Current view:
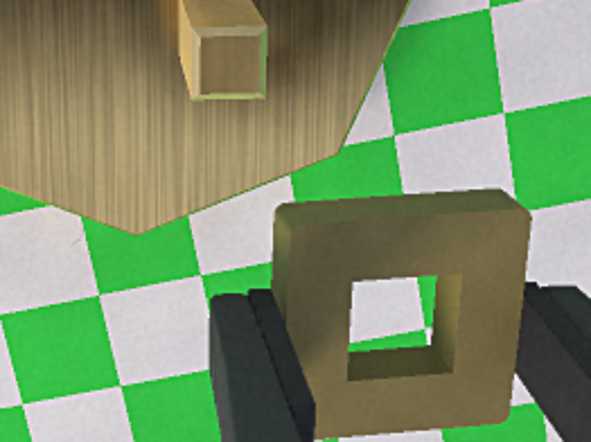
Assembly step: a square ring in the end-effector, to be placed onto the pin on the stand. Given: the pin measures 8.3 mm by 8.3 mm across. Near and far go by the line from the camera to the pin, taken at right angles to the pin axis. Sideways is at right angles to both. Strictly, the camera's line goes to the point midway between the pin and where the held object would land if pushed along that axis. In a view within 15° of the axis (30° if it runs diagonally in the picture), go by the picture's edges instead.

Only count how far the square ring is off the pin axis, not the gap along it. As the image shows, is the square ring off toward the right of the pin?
Yes

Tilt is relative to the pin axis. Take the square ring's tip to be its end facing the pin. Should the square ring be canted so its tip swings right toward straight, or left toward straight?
Right

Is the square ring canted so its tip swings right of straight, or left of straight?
Left

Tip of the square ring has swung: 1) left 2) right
1

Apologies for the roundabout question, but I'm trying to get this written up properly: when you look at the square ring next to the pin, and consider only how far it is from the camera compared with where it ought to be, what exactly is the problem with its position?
It's too far from the camera

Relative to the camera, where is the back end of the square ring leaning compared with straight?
Away from the camera

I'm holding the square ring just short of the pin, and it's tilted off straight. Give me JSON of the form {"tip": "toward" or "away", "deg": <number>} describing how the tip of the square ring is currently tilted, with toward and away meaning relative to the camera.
{"tip": "toward", "deg": 6}

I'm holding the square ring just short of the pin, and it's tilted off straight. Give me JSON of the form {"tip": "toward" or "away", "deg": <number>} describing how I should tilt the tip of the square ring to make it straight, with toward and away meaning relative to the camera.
{"tip": "away", "deg": 6}
